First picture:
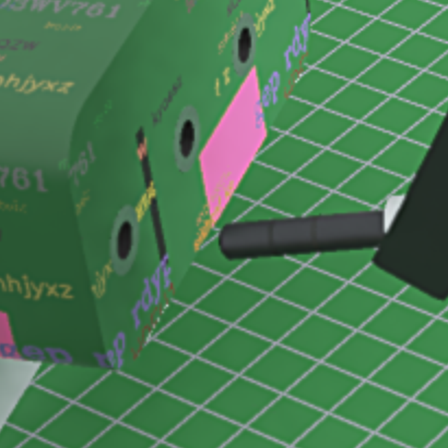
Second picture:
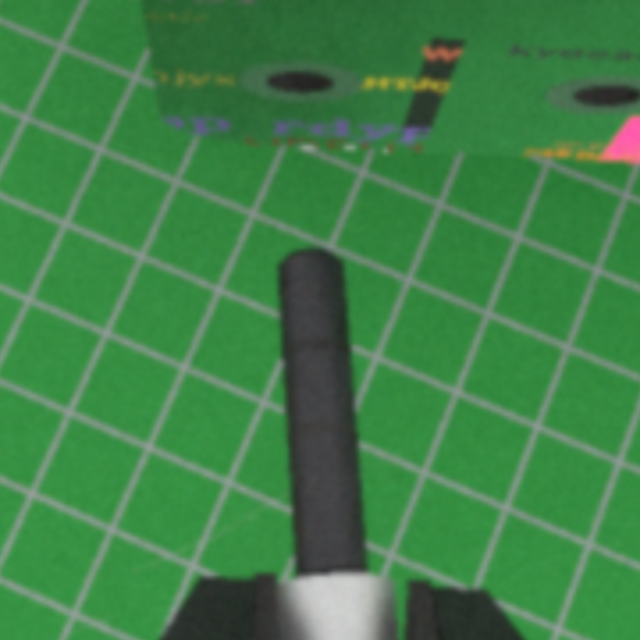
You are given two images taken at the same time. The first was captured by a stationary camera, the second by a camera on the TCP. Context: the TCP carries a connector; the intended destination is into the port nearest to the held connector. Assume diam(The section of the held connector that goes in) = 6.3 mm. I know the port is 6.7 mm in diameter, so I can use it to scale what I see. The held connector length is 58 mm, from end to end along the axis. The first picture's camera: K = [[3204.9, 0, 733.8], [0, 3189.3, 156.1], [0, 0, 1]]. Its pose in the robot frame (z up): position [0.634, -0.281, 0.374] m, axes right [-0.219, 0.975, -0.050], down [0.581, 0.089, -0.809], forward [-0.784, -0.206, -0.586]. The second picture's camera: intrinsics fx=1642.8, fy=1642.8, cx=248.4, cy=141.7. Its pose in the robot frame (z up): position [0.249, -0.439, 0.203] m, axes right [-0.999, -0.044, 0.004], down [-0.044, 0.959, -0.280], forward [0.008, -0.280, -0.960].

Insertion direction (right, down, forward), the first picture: [-0.97, -0.09, 0.21]
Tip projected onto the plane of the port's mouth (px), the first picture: (127, 232)
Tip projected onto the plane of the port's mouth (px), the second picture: (315, 81)
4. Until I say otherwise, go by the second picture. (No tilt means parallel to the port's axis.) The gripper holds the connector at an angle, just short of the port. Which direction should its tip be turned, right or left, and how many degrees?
Right, 6 degrees
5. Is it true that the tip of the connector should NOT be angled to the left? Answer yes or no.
yes
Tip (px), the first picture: (223, 242)
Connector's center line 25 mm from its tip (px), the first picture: (366, 230)
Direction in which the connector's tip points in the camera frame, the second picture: [-0.05, -0.91, 0.42]
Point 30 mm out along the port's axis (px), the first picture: (294, 257)
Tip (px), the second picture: (309, 256)
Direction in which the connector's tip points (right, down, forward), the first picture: [-0.97, 0.09, 0.22]
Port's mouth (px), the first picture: (124, 240)
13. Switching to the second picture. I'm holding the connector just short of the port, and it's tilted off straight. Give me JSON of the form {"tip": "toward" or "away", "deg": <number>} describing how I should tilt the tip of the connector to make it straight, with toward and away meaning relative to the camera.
{"tip": "toward", "deg": 8}
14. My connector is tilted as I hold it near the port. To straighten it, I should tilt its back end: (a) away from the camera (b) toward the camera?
a
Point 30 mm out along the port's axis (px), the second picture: (288, 395)
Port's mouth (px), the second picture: (300, 82)
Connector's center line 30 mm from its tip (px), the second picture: (332, 585)
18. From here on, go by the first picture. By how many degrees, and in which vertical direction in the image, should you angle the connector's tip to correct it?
10° up
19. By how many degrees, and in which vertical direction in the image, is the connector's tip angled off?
10° down
